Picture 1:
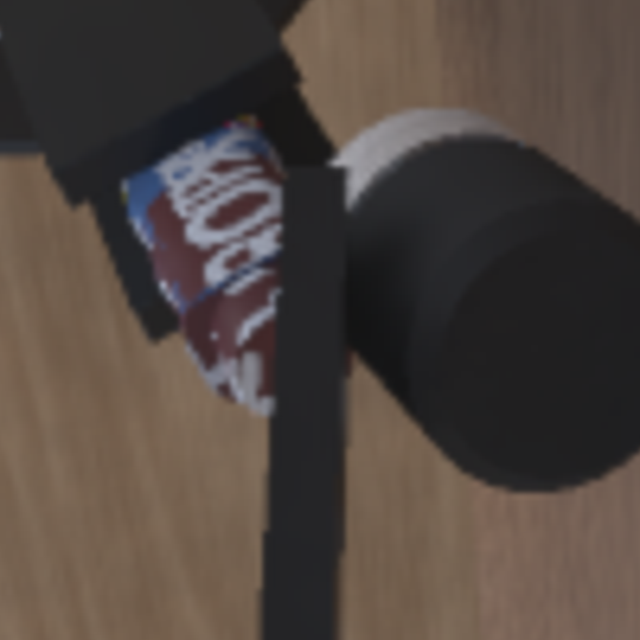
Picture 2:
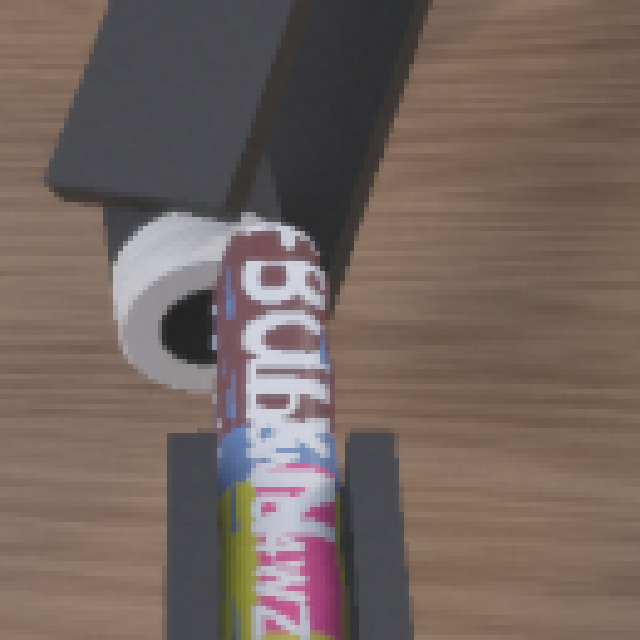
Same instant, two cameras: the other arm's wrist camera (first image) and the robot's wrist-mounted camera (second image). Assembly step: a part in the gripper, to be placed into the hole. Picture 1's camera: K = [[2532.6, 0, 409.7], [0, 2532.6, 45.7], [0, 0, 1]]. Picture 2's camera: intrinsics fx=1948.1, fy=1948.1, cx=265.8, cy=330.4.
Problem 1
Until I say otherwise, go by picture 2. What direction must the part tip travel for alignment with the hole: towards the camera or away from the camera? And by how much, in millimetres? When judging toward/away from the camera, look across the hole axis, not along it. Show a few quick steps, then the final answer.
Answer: Picture 2: tip at (268, 257), hole at (212, 327)
Picture 1: tip at (294, 364), hole at (429, 235)
Let g be the gap along the axis, d the offset away from picture 2's camera, and s the offset to the right in picture 2
s ≈ 6.1 mm
In picture 2 it looks -5.0 mm out along the axis: 0.69 g + 0.73 d - 0.02 s = -5.0
In picture 1 it looks 12.0 mm across the axis (down is positive): -0.89 d + 0.46 s = 12.0
Solving: g = 3.9 mm, d = -10.3 mm
=> 10.3 mm away
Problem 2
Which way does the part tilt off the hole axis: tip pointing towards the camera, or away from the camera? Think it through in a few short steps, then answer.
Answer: Tip at (268, 257)
30 mm back along its center line: (278, 542)
If it were straight, that would be at (326, 518)
The difference has a component of 17.0 px away from the camera
At about 8.72 px/mm, that's 17.0 / 8.72 = 1.9 mm
Its rear end leans asin(1.9 / 30) = 4° that way, so its tip points towards the camera
=> towards
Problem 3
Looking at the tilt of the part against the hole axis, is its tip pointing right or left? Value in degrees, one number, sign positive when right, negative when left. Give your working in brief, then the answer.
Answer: Tip at (268, 257)
30 mm back along its center line: (278, 542)
If it were straight, that would be at (326, 518)
The difference has a component of 51.6 px left
At about 13.38 px/mm, that's 51.6 / 13.38 = 3.9 mm
Its rear end leans asin(3.9 / 30) = 7° that way, so its tip points right
=> +7
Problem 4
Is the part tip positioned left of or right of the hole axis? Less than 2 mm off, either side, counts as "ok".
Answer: right
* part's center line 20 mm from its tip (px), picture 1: (230, 237)
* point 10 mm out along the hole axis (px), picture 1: (384, 194)
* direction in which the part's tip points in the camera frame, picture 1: [0.27, 0.34, -0.90]
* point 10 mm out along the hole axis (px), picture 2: (226, 405)
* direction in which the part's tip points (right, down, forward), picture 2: [-0.02, -0.74, 0.67]
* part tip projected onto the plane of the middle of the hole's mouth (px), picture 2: (262, 228)
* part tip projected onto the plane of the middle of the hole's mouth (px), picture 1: (309, 384)
